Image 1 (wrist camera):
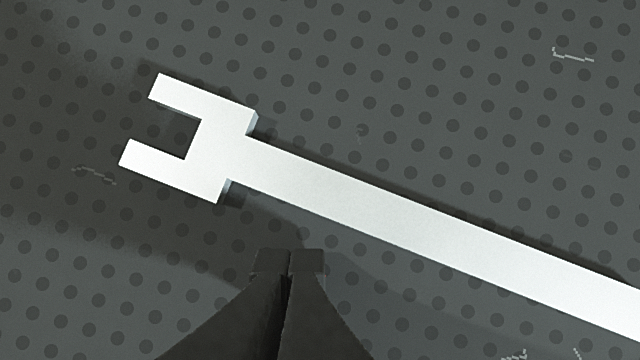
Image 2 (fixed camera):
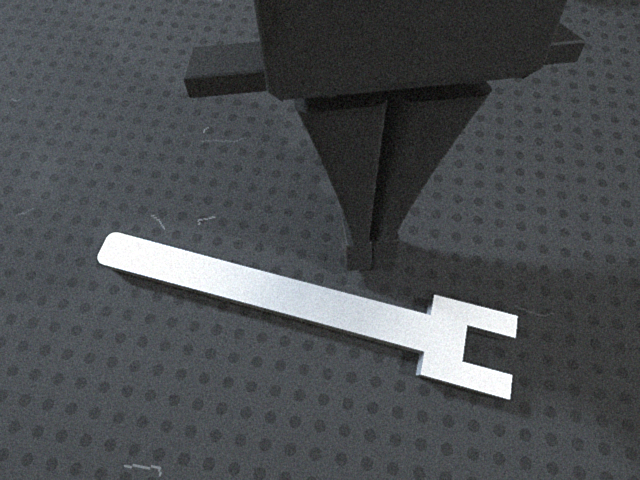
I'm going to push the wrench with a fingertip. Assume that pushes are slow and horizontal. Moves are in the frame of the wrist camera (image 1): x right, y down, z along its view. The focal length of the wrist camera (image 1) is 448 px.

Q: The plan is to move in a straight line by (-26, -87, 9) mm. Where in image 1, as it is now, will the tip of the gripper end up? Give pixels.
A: (218, 15)

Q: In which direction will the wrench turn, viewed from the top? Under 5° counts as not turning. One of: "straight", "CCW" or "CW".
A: CW

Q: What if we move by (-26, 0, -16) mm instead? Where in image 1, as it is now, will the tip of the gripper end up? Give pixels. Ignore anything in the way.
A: (198, 288)
